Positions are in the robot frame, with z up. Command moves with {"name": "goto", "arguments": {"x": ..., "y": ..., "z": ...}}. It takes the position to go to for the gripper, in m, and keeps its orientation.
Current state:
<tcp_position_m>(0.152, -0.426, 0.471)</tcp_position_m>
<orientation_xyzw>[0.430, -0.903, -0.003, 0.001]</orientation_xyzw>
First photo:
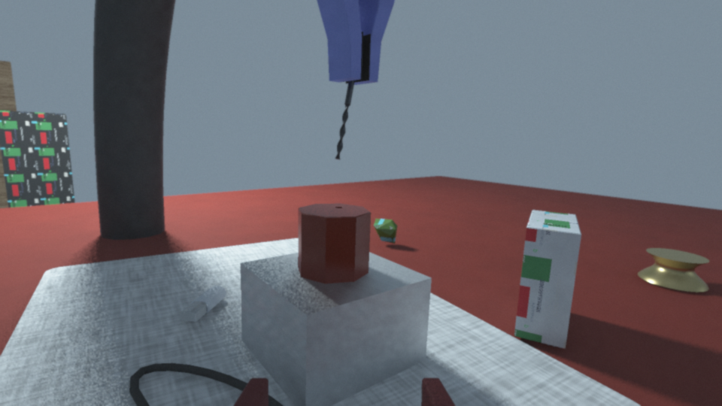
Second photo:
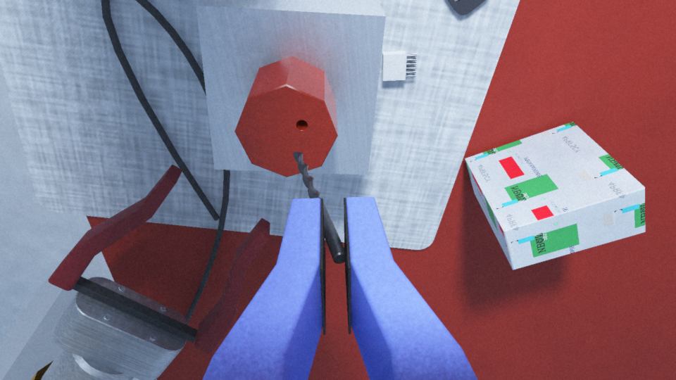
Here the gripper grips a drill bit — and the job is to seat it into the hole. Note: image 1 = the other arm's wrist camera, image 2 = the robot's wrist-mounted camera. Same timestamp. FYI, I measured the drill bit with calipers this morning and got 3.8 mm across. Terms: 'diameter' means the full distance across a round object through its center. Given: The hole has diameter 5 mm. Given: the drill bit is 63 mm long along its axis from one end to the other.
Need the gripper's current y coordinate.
-0.426

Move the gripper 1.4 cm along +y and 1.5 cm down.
{"name": "goto", "arguments": {"x": 0.152, "y": -0.412, "z": 0.456}}
